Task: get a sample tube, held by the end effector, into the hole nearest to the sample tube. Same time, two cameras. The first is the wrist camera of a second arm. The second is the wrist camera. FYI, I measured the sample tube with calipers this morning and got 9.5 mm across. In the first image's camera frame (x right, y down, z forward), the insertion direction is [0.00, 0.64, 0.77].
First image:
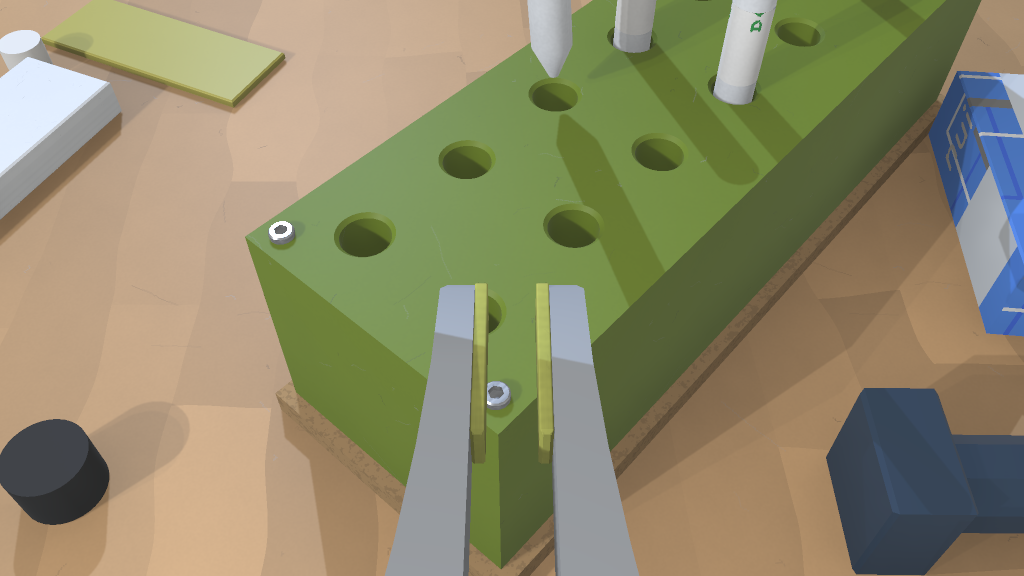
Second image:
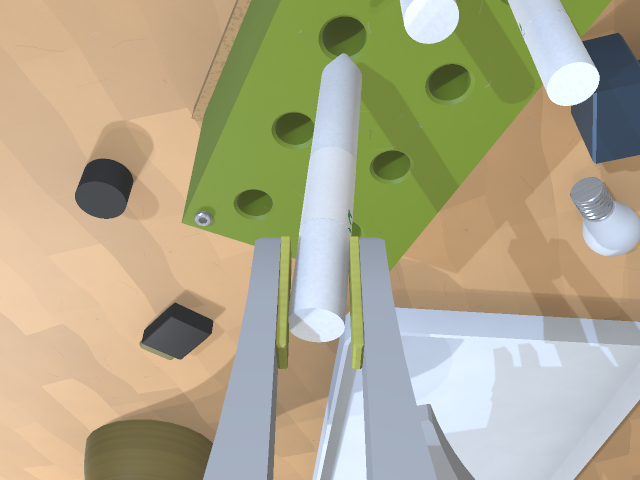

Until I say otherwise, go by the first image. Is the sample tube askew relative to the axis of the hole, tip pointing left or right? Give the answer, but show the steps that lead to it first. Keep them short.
Tip at (553, 74)
10 mm back along its center line: (551, 38)
If it were straight, that would be at (555, 38)
The difference has a component of 3.8 px left
At about 4.4 px/mm, that's 3.8 / 4.4 = 0.9 mm
Its back end leans asin(0.9 / 10) = 5° that way, so its tip points right
Final answer: Right

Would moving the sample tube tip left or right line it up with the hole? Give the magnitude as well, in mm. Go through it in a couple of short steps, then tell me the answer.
Tip at (553, 74), hole at (555, 94)
Gap along the axis ≈ 6.7 mm
Pushed straight in, it lands at (552, 97)
Its miss has a component of 2.4 px left
Scale that way ≈ 4.14 px/mm
Offset = 2.4 / 4.14 = 0.6 mm
Final answer: Right, 0.6 mm

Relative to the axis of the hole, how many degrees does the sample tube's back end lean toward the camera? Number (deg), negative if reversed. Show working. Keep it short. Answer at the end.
If it were straight, the sample tube would be seen about 53° from end-on
It's seen about 53° from end-on
Its back end leans 53 - 53 = 0°
Final answer: 0

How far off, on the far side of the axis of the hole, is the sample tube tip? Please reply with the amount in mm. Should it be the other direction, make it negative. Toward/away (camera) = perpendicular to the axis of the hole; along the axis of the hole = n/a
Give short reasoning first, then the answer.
The first image: tip at (553, 74), hole at (555, 94)
The second image: tip at (343, 57), hole at (344, 39)
Let g be the gap along the axis, d the offset away from the first image's camera, and s the offset to the right in the first image
s ≈ -0.6 mm
In the first image it looks 4.5 mm out along the axis: 0.79 g + 0.62 d = 4.5
In the second image it looks 4.4 mm out along the axis: 0.49 g - 0.86 d - 0.14 s = 4.4
Solving: g = 6.7 mm, d = -1.2 mm
Final answer: -1.2
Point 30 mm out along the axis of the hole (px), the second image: (348, 108)
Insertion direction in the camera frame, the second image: [0.00, -0.72, 0.70]
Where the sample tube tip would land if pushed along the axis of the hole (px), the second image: (343, 43)
